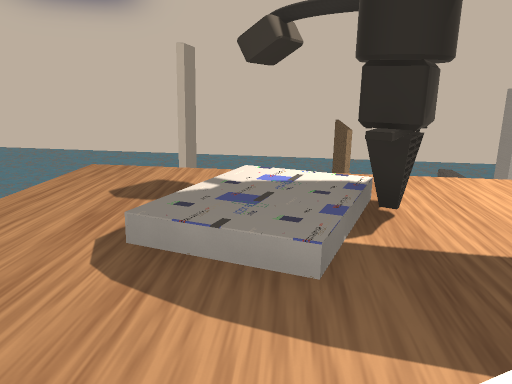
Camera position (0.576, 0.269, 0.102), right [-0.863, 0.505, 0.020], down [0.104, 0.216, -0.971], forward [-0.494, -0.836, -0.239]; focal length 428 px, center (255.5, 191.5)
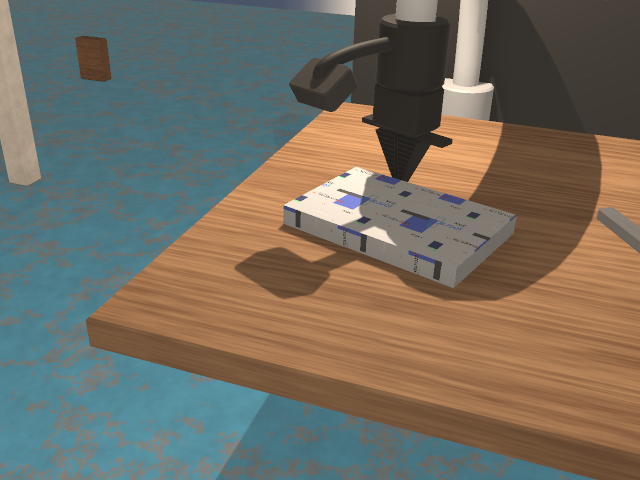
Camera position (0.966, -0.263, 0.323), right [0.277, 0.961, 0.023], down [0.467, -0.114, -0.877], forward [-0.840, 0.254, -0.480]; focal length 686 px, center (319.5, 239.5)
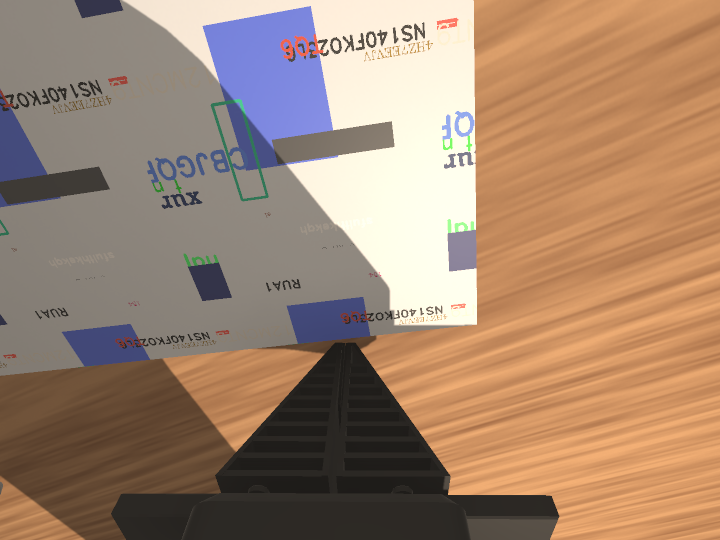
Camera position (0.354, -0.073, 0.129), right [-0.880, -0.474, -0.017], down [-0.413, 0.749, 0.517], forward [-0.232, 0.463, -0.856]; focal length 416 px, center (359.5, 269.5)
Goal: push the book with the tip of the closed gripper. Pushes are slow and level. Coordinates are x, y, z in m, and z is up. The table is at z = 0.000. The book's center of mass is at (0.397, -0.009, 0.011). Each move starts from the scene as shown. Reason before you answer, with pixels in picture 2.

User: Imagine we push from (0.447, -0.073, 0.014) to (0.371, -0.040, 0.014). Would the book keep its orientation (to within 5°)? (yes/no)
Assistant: Center of mass: (398, 219)
Path: (353, 247) to (361, 208)
Looking along the push, its line passes 0.039 m left of the center of mass.
Pushing on the left turns it clockwise.
Answer: no

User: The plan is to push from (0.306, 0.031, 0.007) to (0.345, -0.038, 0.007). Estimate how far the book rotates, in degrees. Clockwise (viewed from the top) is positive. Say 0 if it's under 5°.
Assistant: Center of mass: (398, 219)
Path: (400, 183) to (354, 203)
Looking along the push, its line passes 0.060 m right of the center of mass.
Pushing on the right turns it counterclockwise.
Answer: -28

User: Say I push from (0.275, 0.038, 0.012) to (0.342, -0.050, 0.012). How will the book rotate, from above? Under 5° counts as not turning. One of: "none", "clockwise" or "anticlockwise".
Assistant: Center of mass: (398, 219)
Path: (397, 168) to (342, 199)
Looking along the push, its line passes 0.069 m right of the center of mass.
Pushing on the right turns it counterclockwise.
Answer: anticlockwise

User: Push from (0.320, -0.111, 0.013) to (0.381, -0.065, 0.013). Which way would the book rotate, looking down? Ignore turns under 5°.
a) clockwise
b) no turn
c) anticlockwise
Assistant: Center of mass: (398, 219)
Path: (282, 195) to (340, 216)
Looking along the push, its line passes 0.035 m right of the center of mass.
Pushing on the right turns it counterclockwise.
Answer: c

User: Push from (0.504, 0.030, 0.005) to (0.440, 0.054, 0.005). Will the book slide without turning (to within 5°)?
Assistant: Center of mass: (398, 219)
Path: (483, 273) to (474, 236)
Looking along the push, its line passes 0.074 m right of the center of mass.
Pushing on the right turns it counterclockwise.
Answer: No

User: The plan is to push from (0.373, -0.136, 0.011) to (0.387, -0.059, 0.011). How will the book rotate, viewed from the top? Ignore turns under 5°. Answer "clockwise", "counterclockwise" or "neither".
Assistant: Center of mass: (398, 219)
Path: (269, 221) to (348, 219)
Looking along the push, its line passes 0.001 m left of the center of mass.
The fingertip meets that side 47° from head-on, so it slides along it, and the force ends up left of the center of mass.
That turns it clockwise.
Answer: clockwise

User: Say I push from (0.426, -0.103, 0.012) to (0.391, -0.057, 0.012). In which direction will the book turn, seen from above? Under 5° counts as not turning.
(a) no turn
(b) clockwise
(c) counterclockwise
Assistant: Center of mass: (398, 219)
Path: (316, 242) to (351, 220)
Looking along the push, its line passes 0.034 m left of the center of mass.
Pushing on the left turns it clockwise.
Answer: b

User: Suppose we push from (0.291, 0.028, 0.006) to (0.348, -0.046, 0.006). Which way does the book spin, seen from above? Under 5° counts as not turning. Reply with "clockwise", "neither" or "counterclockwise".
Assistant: Center of mass: (398, 219)
Path: (393, 179) to (348, 206)
Looking along the push, its line passes 0.062 m right of the center of mass.
Pushing on the right turns it counterclockwise.
Answer: counterclockwise
